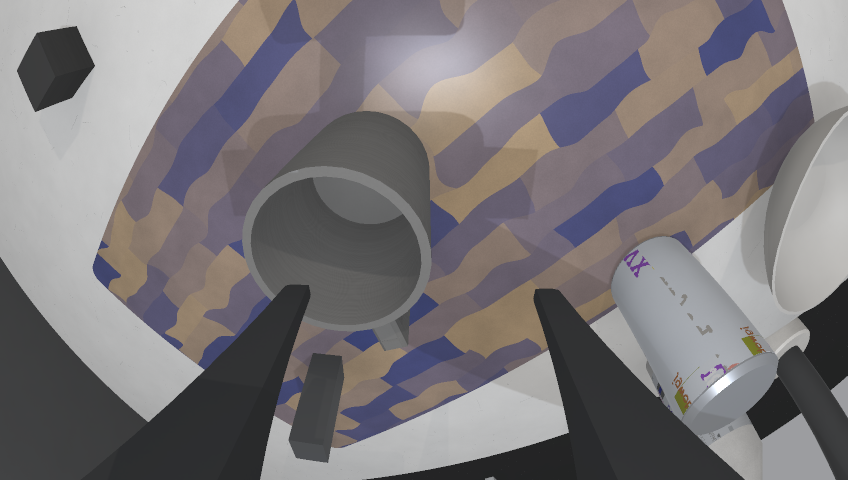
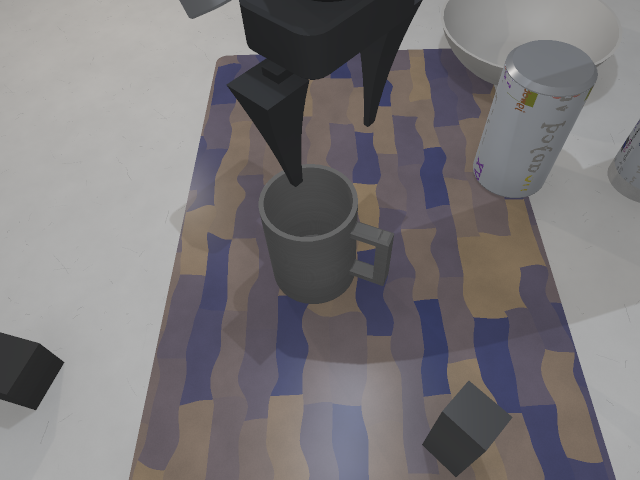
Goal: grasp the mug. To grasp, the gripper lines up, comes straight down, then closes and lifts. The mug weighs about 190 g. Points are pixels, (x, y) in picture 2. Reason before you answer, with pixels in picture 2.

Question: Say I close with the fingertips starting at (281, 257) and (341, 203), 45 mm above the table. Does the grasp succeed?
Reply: Way in: a finger hits the mug at (274, 225).
Answer: No.
